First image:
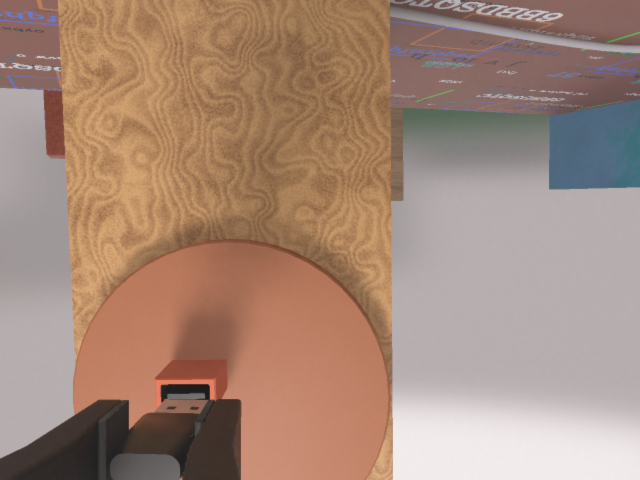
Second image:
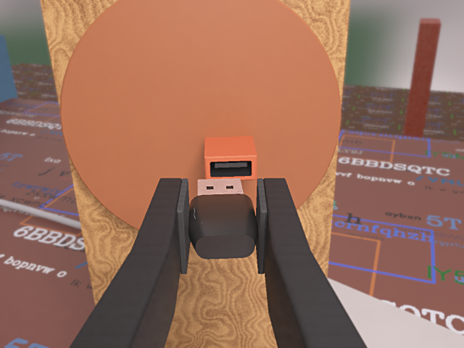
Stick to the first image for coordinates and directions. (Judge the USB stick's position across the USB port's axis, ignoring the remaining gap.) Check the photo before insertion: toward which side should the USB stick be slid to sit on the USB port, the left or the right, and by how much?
The left, 3.7 mm
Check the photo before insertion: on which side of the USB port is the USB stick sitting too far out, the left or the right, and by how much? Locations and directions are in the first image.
The right, 3.7 mm
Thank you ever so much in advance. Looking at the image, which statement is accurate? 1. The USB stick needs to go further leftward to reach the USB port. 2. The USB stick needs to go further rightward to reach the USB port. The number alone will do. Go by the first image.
1
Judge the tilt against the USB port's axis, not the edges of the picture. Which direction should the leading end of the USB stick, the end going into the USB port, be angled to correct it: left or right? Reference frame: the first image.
left
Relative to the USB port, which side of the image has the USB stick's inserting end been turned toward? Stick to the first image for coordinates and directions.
Right
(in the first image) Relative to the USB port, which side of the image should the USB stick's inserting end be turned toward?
Left
